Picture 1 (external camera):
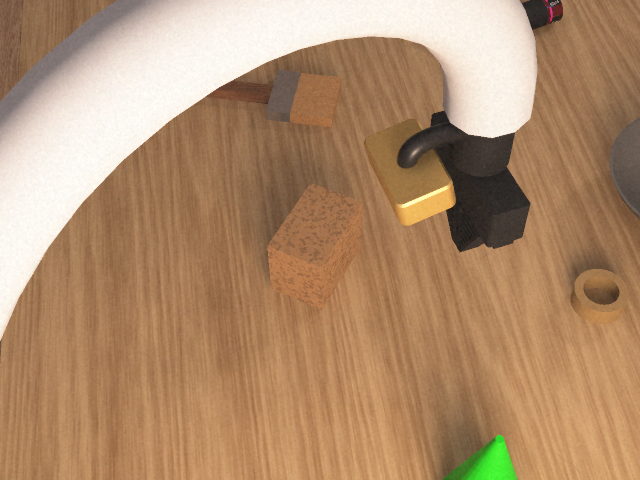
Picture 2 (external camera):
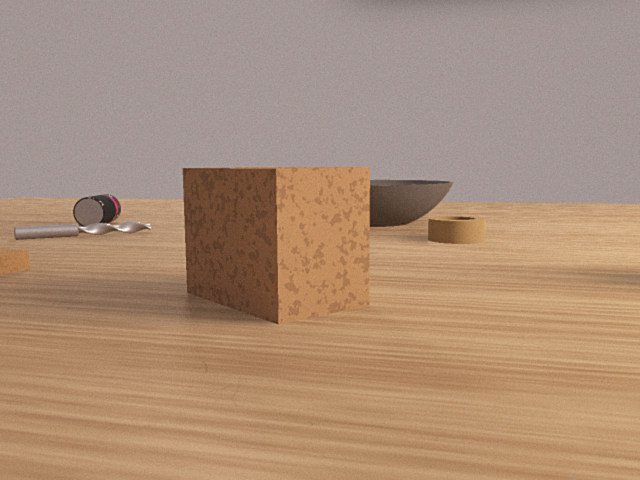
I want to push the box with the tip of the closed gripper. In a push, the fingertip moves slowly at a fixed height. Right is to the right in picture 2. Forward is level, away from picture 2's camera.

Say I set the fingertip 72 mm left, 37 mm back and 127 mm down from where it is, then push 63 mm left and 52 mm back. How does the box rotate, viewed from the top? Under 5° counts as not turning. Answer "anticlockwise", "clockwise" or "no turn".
clockwise
